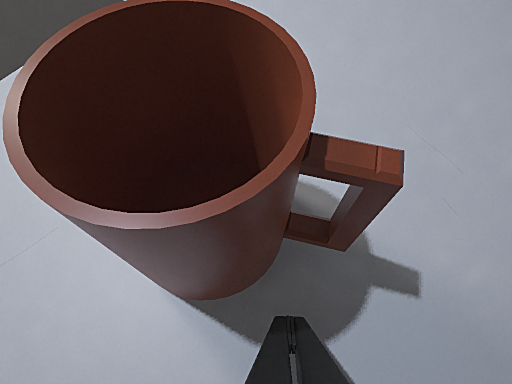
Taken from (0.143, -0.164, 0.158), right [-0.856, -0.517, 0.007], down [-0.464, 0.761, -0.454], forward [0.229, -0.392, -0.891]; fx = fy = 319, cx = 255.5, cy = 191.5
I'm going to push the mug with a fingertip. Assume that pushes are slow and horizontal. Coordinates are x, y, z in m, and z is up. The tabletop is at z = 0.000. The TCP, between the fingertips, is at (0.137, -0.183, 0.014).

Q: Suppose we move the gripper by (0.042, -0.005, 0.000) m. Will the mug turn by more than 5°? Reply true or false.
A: true

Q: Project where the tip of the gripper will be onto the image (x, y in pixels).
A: (213, 258)

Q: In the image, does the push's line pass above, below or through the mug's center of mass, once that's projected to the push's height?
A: Below it

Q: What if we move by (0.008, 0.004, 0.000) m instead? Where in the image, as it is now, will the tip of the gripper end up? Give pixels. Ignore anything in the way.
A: (267, 317)

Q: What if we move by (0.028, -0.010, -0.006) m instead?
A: (244, 269)
